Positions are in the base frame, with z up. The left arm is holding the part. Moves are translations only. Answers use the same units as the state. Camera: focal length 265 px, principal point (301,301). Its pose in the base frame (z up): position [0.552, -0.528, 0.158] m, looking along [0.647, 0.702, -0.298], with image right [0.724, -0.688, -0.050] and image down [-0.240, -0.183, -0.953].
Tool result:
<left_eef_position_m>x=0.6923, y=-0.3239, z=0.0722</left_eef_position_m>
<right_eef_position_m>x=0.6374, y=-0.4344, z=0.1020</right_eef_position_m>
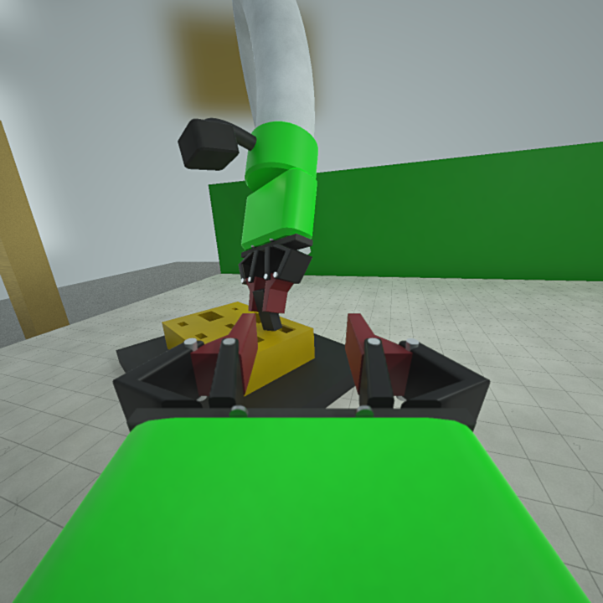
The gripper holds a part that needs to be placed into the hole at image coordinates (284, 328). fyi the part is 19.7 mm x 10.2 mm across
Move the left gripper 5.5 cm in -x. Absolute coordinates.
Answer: x=0.6373, y=-0.3239, z=0.0722
